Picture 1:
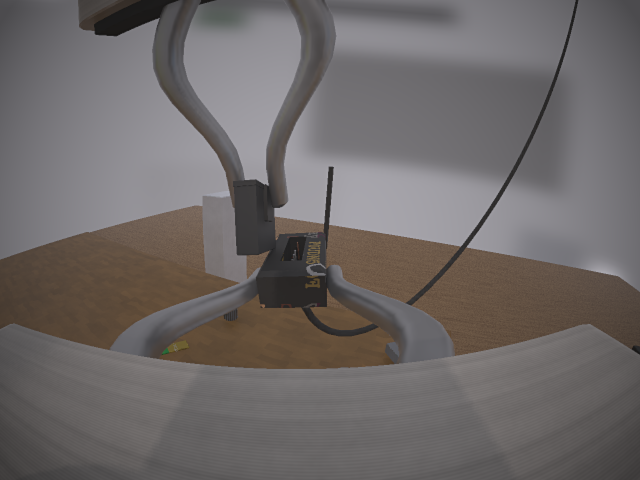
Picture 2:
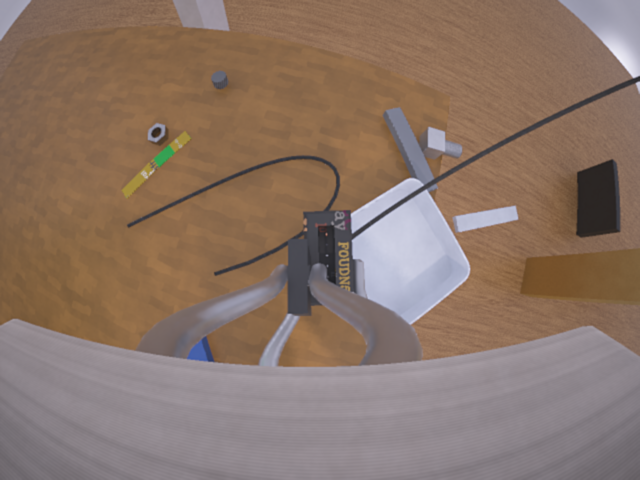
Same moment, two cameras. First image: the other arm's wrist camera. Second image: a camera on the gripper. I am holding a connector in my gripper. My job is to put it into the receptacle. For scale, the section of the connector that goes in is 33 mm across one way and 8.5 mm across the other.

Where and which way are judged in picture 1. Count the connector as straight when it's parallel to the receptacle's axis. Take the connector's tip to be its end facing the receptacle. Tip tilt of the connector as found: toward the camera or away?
As found, the tip is tilted 15° toward the camera.
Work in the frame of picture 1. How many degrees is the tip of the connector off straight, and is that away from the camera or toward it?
15°, toward the camera
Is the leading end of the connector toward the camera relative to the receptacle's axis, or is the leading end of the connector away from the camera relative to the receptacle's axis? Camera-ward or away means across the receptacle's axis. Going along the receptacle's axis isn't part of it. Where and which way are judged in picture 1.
toward
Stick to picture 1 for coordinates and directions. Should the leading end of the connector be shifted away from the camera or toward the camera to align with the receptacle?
away
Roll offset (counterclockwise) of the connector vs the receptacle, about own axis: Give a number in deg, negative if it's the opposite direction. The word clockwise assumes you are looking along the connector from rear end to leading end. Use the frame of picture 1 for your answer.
0
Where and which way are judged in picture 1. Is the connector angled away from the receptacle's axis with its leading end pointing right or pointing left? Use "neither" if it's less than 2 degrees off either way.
left
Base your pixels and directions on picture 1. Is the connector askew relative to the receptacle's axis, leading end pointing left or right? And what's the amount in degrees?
left, 3 degrees
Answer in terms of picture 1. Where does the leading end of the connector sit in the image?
[258, 251]
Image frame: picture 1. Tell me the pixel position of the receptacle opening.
[294, 247]
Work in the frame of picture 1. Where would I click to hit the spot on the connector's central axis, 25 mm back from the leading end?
[256, 192]
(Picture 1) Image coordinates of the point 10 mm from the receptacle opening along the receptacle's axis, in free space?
[293, 227]
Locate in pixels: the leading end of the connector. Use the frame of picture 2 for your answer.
[303, 285]
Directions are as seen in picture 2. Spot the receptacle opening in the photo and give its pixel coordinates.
[327, 255]
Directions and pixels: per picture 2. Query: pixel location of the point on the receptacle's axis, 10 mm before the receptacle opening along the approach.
[326, 255]
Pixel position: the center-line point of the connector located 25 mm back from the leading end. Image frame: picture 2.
[298, 276]
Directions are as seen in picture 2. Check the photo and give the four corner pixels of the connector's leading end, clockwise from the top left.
[295, 256], [310, 256], [311, 316], [295, 316]
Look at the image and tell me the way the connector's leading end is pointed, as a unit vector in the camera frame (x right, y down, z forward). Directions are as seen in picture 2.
[0.04, 0.33, 0.94]
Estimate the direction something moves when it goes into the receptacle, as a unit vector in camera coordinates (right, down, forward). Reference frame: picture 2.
[0.03, 0.06, 1.00]
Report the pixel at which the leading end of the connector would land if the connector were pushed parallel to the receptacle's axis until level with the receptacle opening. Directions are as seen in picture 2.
[304, 285]
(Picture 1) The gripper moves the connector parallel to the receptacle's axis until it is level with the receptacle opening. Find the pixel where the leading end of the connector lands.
[260, 261]
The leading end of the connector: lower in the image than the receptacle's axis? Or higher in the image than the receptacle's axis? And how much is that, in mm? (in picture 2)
lower, 17 mm
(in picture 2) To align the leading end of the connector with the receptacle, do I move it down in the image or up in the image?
up
